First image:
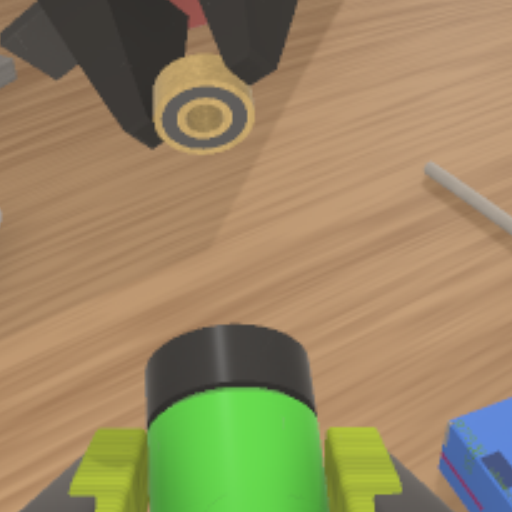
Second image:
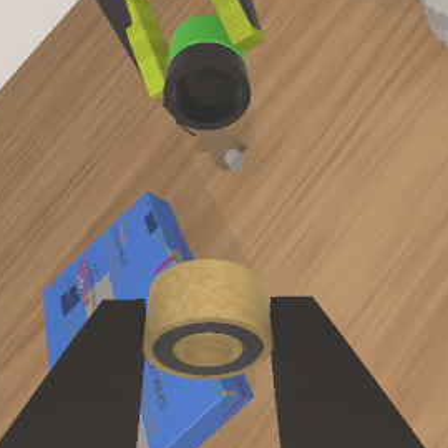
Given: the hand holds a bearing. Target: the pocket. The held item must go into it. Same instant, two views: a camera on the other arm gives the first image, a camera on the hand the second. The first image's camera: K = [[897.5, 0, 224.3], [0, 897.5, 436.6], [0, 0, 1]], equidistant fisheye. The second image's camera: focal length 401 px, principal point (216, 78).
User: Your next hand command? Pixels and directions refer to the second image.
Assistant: It's lined up and straight, so push it straight in.
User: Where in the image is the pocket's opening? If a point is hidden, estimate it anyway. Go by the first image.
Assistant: (227, 371)
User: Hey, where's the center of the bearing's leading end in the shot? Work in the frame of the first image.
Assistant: (204, 118)
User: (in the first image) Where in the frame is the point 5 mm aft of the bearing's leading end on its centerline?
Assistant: (203, 101)
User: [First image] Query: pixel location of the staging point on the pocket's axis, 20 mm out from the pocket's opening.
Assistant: (218, 267)
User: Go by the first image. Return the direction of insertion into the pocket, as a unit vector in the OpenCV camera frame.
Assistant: [0.07, 0.88, -0.47]
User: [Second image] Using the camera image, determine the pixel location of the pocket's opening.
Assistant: (207, 96)
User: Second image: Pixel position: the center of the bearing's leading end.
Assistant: (207, 294)
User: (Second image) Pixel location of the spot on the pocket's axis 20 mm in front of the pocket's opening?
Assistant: (207, 143)
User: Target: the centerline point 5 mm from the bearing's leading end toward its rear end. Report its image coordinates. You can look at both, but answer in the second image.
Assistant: (208, 326)
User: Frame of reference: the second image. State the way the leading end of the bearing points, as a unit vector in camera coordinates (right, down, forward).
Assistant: [-0.02, -0.53, 0.85]
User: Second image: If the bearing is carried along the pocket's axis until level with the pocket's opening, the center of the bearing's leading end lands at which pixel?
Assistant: (207, 96)
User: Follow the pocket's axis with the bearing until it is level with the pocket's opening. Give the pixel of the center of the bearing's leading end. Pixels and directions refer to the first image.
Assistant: (227, 371)
